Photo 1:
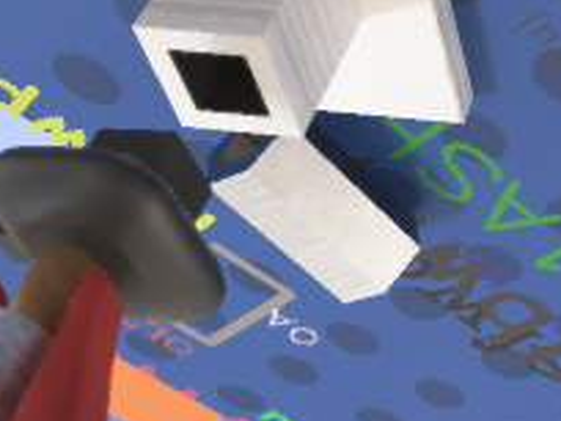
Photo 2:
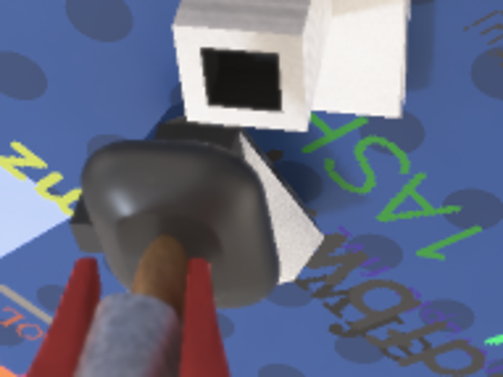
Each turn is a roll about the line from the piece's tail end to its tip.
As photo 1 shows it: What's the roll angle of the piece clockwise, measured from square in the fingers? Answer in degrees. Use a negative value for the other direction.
-8.6
